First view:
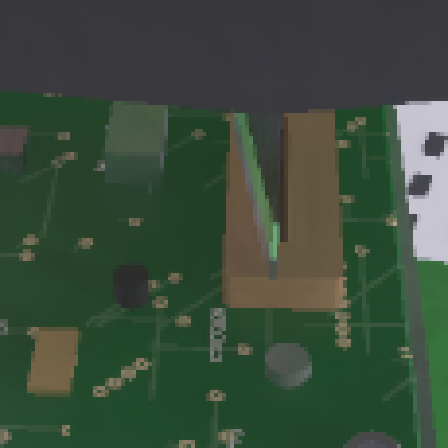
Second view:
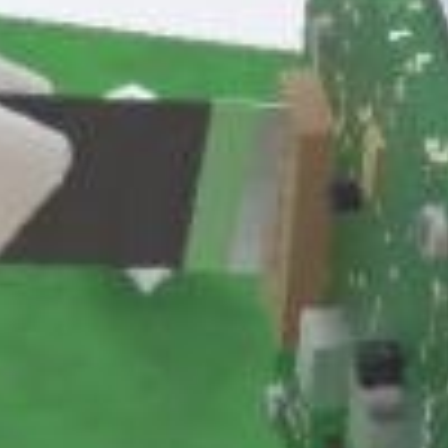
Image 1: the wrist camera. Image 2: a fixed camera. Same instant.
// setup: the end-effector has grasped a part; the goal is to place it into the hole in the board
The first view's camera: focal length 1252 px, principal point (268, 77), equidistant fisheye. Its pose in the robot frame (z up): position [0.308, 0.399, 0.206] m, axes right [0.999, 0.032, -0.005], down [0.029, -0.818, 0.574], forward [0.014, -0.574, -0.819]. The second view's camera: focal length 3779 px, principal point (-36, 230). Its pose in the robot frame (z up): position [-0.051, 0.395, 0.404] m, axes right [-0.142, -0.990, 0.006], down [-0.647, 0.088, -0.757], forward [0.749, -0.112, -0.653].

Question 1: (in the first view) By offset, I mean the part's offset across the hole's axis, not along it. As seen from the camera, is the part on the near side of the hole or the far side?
near
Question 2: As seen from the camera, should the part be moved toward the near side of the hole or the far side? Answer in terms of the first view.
far
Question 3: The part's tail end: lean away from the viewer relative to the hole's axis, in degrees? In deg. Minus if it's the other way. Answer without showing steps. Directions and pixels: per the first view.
-9
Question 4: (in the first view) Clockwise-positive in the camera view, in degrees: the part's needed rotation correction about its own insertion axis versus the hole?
11°
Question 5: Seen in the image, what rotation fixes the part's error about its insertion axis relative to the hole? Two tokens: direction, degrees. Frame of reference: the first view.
clockwise 11
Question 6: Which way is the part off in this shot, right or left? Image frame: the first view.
It's off to the left.
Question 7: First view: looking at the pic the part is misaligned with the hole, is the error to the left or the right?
to the left
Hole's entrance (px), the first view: (283, 173)
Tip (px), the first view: (253, 199)
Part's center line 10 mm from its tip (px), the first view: (255, 142)
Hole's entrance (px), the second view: (279, 214)
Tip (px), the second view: (272, 189)
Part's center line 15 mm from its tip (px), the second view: (159, 185)
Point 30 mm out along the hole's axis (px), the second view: (51, 234)
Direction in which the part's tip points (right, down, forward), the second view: [0.98, 0.03, 0.21]
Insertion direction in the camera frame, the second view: [0.99, -0.09, 0.11]
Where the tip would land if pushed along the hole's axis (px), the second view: (288, 187)
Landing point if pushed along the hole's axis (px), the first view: (252, 212)
